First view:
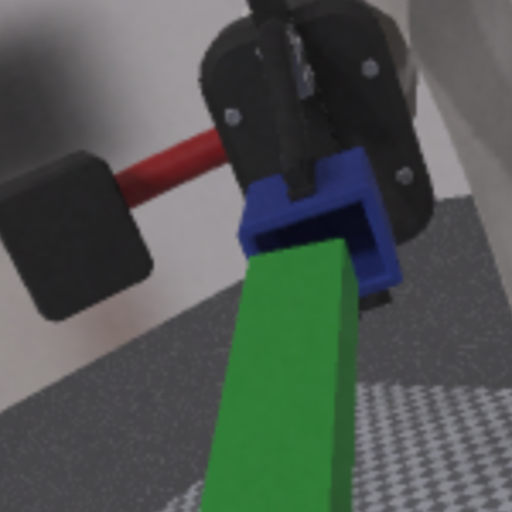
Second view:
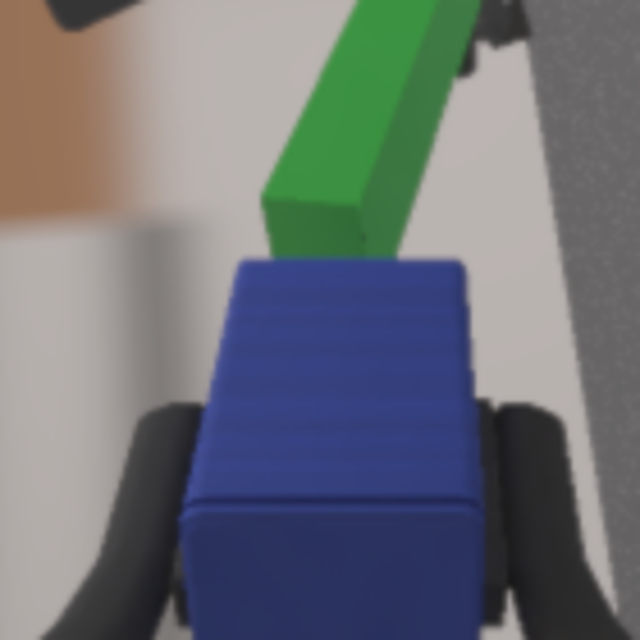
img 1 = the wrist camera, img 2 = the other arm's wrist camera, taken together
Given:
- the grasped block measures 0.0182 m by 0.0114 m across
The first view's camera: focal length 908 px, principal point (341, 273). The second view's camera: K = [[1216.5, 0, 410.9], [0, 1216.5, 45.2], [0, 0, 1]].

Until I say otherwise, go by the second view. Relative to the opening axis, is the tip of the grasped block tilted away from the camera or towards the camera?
away
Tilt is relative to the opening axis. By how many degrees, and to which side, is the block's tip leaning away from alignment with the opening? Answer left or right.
11.5 degrees, left
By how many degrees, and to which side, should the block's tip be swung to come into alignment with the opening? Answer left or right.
11.5 degrees, right
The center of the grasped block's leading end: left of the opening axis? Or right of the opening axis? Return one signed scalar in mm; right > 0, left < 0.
-4.9
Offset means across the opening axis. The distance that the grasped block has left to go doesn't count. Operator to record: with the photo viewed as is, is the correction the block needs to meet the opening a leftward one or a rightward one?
Rightward
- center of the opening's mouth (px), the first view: (320, 257)
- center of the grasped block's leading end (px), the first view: (304, 271)
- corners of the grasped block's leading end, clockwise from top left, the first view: (249, 256), (343, 237), (359, 286), (267, 303)
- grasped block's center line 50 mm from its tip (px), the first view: (281, 479)
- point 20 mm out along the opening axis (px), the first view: (321, 297)
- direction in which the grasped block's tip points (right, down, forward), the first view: [0.03, -0.60, 0.80]
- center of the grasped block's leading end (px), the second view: (318, 263)
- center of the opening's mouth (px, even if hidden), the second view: (354, 376)
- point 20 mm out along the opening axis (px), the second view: (361, 260)
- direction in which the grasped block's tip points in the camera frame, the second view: [-0.21, 0.54, -0.82]
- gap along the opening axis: 17.2 mm
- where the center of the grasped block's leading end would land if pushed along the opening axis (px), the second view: (306, 364)
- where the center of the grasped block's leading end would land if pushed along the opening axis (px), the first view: (305, 239)
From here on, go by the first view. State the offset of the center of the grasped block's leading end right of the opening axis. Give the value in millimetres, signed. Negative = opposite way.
-3.1
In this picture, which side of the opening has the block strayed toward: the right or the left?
It has strayed toward the left.
